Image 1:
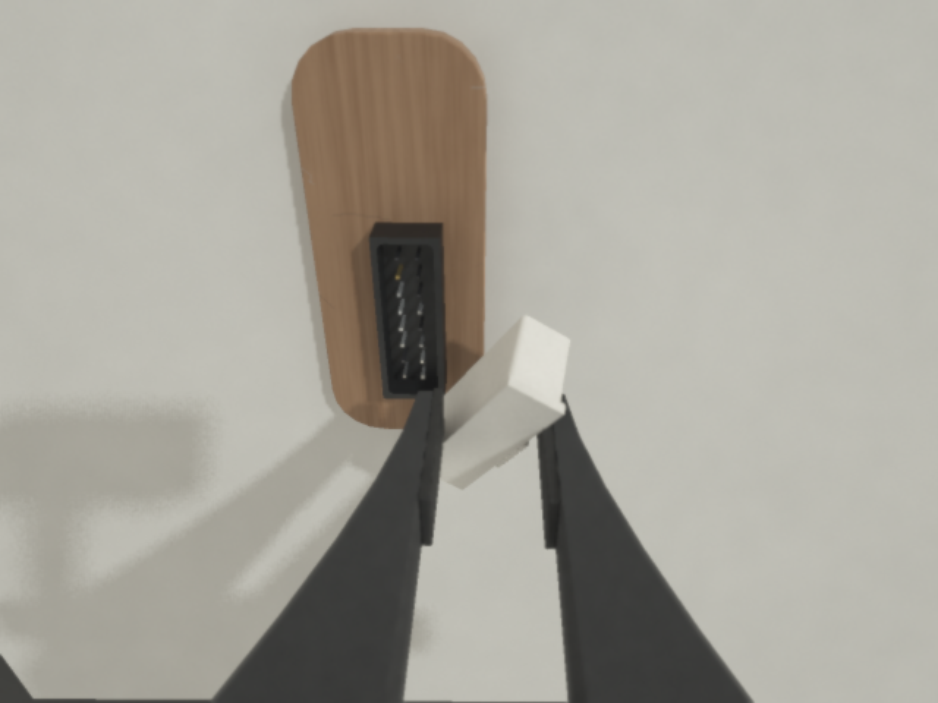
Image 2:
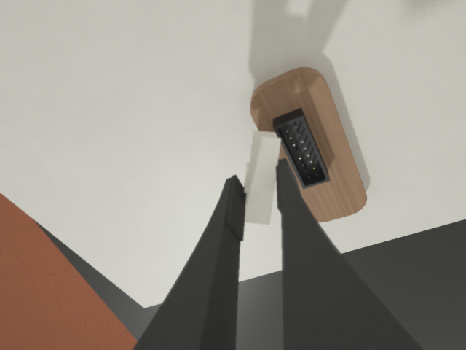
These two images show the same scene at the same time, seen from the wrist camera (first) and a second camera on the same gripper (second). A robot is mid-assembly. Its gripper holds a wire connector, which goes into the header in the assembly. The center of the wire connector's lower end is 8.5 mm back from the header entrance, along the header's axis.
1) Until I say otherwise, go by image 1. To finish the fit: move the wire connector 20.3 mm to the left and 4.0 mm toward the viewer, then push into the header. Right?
Not yet. Tilt the wire connector's rear end 8.5° to the right and 17.4° toward the viewer, pivoting on its leading end. Roll it 30.8° anticlockwise, as seen from its rear end. Then make that move, and guide it straight in.
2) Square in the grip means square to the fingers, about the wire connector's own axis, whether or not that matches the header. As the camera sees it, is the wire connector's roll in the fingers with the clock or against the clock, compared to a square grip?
with the clock
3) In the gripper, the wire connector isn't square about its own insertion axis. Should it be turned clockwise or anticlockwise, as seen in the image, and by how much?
anticlockwise, 29.3°
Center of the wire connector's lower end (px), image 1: [500, 372]
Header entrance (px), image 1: [409, 324]
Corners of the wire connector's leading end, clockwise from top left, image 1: [524, 312], [572, 339], [480, 420], [439, 399]
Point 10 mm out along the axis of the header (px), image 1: [403, 349]
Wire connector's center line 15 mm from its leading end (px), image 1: [485, 430]
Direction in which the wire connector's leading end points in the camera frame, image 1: [0.21, -0.74, 0.64]
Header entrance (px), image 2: [303, 155]
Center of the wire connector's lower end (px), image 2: [260, 169]
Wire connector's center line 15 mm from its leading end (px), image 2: [261, 180]
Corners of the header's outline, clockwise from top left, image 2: [276, 128], [300, 119], [326, 179], [304, 186]
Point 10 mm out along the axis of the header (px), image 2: [305, 167]
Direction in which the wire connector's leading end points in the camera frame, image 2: [0.04, -0.31, 0.95]
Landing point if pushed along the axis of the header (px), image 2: [260, 159]
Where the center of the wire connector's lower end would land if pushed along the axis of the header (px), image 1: [500, 350]
